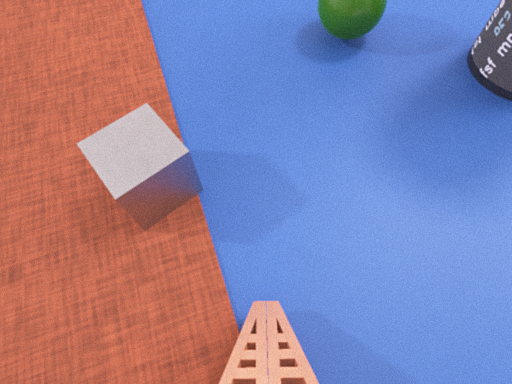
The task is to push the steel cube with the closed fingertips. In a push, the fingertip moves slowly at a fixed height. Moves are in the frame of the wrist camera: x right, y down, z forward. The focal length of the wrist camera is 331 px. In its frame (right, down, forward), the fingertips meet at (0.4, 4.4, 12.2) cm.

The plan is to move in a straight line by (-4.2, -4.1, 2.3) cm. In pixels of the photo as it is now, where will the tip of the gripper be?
(168, 199)

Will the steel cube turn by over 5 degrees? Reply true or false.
false
